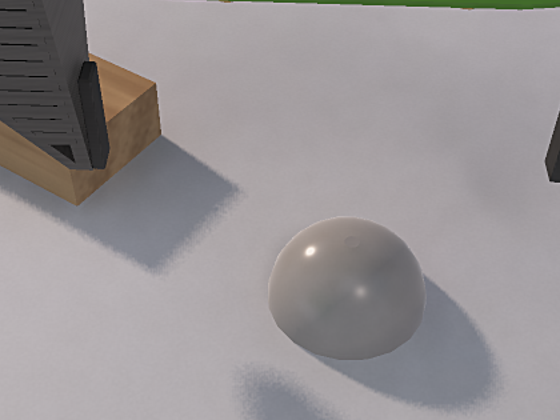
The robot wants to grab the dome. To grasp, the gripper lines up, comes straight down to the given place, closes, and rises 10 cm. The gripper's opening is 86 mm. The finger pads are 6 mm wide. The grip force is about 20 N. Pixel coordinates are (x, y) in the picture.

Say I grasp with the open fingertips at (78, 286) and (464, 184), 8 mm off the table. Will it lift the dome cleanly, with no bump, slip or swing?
No.
